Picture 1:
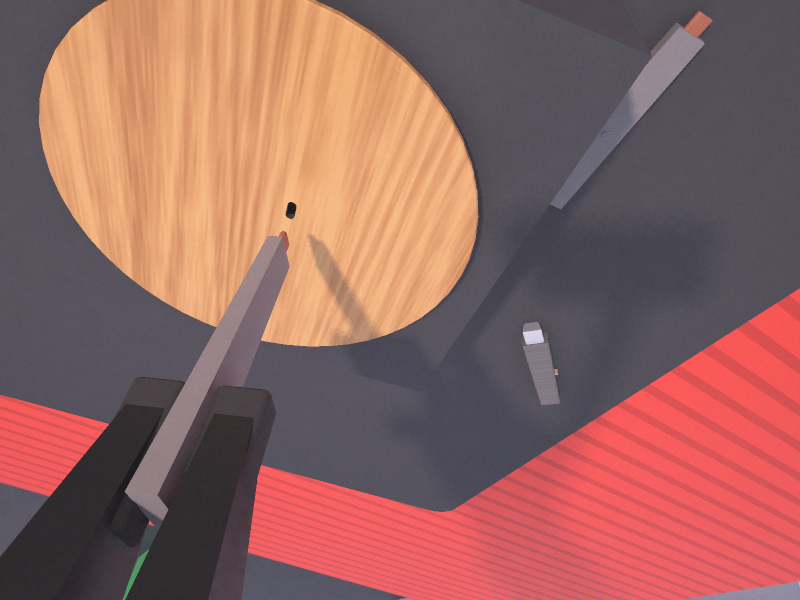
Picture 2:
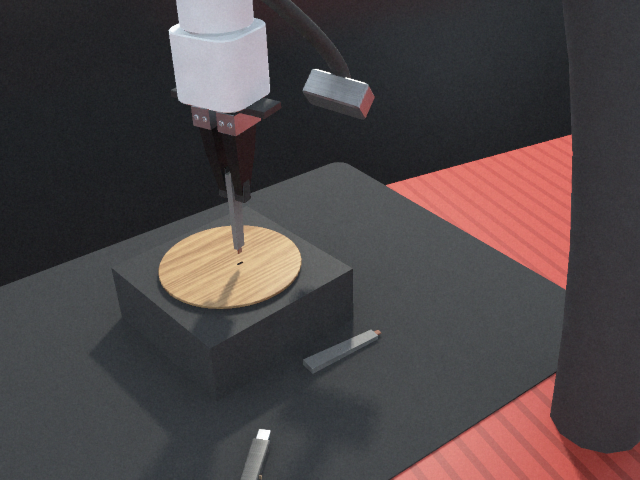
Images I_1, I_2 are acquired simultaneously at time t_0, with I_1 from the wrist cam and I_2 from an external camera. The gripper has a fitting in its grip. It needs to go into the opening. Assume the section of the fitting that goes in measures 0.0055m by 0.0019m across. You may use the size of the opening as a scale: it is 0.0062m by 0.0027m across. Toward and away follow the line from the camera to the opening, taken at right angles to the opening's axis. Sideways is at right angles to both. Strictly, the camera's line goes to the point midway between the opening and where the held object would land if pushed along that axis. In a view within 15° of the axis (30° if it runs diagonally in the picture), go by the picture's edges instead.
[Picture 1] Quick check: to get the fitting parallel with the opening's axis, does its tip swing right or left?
Left

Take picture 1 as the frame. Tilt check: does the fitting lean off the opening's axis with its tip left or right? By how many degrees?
3 degrees right

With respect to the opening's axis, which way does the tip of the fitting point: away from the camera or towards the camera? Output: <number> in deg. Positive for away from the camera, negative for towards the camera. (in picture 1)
2

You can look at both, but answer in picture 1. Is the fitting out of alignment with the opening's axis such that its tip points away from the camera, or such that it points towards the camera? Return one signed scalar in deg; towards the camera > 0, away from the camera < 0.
-2

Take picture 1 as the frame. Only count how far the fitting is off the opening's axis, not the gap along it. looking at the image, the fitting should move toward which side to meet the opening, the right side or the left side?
the left side

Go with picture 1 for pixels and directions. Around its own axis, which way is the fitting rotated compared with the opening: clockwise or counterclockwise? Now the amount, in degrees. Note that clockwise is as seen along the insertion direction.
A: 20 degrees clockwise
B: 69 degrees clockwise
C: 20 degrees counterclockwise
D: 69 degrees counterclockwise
C

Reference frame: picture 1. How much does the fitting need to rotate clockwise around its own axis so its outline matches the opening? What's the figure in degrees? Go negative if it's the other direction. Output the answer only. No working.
20
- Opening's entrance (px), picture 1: (291, 210)
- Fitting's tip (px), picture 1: (284, 238)
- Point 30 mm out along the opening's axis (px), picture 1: (261, 286)
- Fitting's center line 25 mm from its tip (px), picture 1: (254, 303)
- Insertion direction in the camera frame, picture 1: [0.10, -0.73, 0.67]
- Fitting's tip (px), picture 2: (239, 252)
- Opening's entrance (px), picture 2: (240, 263)
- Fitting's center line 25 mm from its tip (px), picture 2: (237, 226)
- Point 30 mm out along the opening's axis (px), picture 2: (237, 233)
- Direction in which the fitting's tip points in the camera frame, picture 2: [0.03, 0.87, 0.49]
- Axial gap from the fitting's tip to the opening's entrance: 11.7 mm
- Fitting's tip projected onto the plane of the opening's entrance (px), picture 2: (240, 263)
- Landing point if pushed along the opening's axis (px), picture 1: (295, 212)

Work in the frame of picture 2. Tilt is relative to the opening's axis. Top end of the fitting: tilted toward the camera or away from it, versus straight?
Away

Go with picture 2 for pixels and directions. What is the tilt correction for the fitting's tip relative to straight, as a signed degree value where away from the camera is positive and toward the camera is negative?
+4°
